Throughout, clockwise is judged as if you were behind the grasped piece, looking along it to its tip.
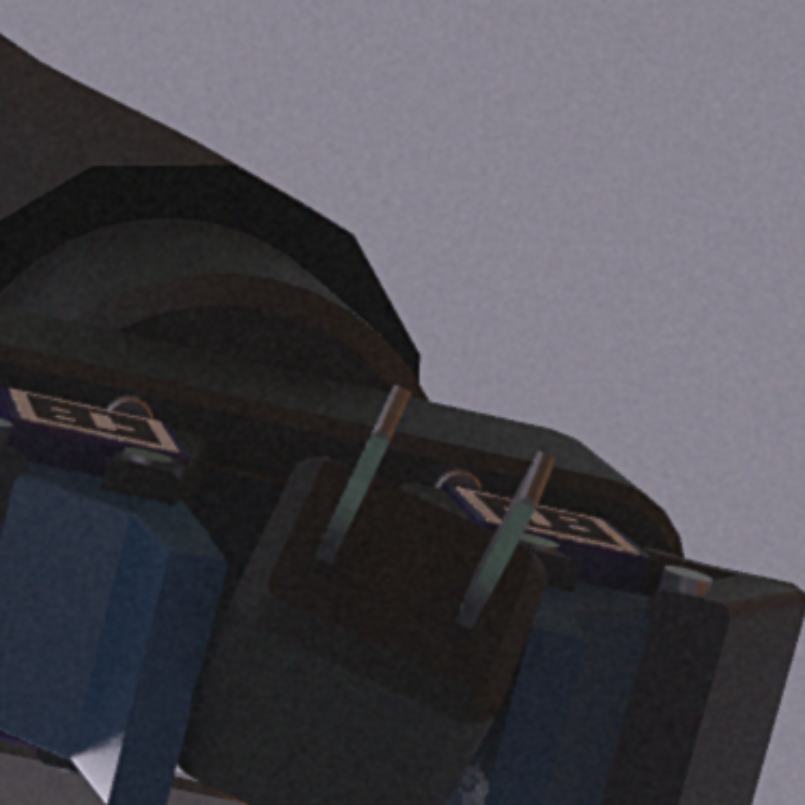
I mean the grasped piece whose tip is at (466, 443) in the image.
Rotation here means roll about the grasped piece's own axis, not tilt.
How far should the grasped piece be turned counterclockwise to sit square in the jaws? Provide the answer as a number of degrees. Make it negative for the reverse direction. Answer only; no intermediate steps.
-17.3

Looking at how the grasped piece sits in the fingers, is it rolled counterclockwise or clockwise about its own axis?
Counterclockwise
